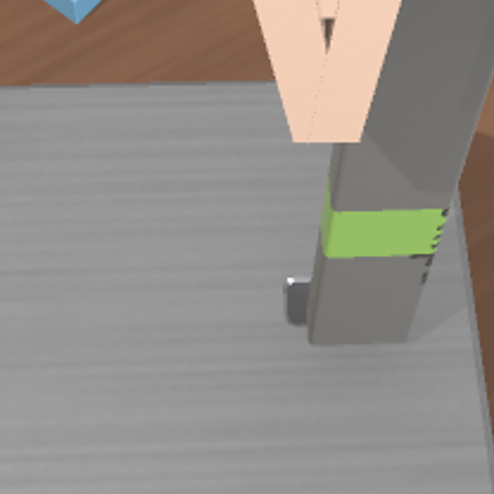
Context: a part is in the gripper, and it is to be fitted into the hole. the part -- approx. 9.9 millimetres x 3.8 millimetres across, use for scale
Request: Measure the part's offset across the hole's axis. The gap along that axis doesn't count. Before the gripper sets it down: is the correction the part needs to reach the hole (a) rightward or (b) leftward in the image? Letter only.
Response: b

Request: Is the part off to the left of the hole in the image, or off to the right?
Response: It's off to the right.

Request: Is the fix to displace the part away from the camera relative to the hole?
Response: Yes
